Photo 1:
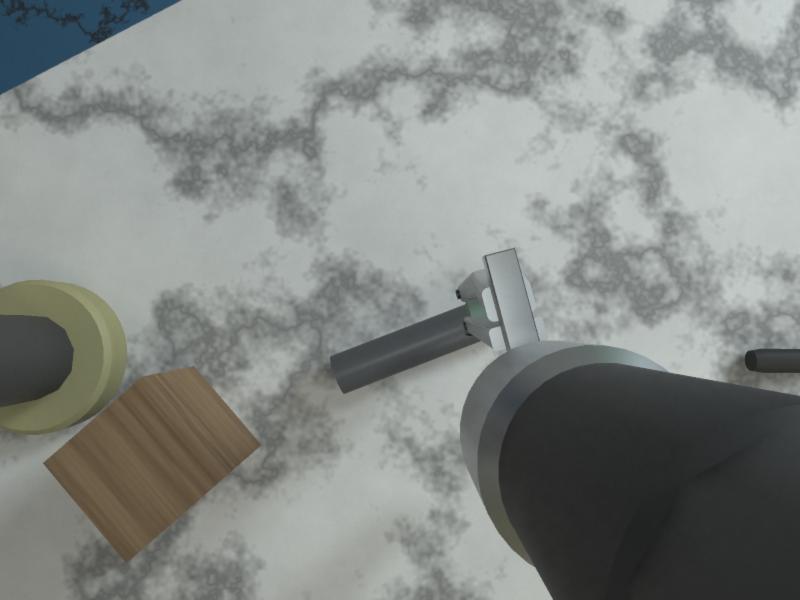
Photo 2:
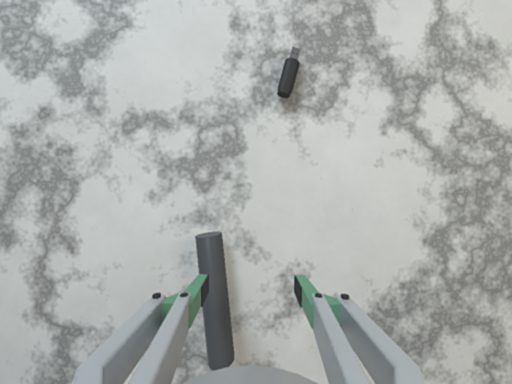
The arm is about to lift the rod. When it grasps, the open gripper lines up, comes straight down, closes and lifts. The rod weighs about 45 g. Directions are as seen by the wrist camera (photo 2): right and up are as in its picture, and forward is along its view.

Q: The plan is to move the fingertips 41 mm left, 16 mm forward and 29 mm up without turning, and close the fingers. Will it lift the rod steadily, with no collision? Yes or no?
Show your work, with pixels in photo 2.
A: Open fingertips: (163, 238) and (240, 239)
Their height above the table: 27 mm
Way in: clear.
Between the pads: nothing. They close 3 mm short of it.
Answer: No
